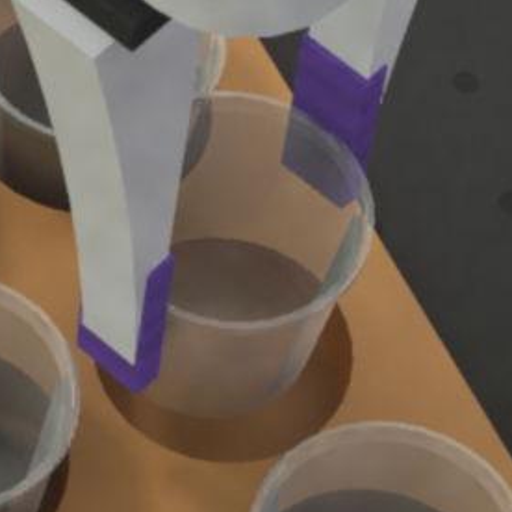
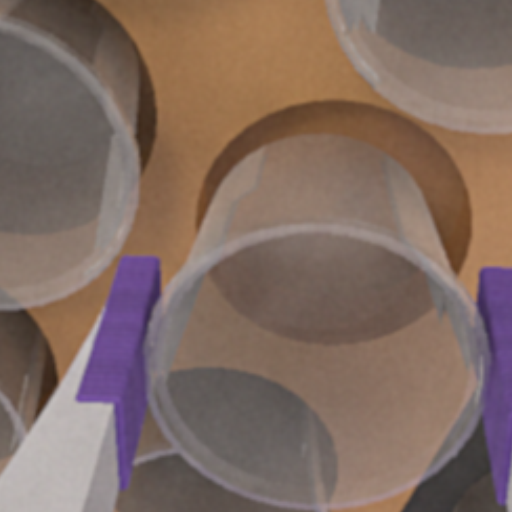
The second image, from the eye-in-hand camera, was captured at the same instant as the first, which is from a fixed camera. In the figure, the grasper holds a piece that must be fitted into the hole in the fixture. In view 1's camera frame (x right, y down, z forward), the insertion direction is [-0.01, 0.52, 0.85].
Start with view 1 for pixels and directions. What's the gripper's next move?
It's lined up and straight, so slide it straight in.
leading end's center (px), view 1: [207, 328]
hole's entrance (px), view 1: [222, 348]
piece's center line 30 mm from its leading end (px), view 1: [227, 235]
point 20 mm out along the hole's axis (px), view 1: [235, 288]
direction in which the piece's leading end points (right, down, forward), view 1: [-0.01, 0.52, 0.85]
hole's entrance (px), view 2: [333, 229]
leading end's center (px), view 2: [318, 237]
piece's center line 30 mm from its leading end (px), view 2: [316, 341]
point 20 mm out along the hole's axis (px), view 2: [332, 292]
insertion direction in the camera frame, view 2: [0.05, -0.54, 0.84]
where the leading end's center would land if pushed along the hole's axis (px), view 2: [319, 216]
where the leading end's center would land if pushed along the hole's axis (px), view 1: [203, 348]

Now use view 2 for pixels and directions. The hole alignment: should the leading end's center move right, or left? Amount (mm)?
right, 2.3 mm

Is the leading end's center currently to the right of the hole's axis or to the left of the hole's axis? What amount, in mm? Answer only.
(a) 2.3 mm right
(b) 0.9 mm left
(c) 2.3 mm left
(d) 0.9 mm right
c

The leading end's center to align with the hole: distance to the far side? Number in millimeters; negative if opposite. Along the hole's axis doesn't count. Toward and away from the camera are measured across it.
2.3

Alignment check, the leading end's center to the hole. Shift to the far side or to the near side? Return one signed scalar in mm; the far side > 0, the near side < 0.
2.3
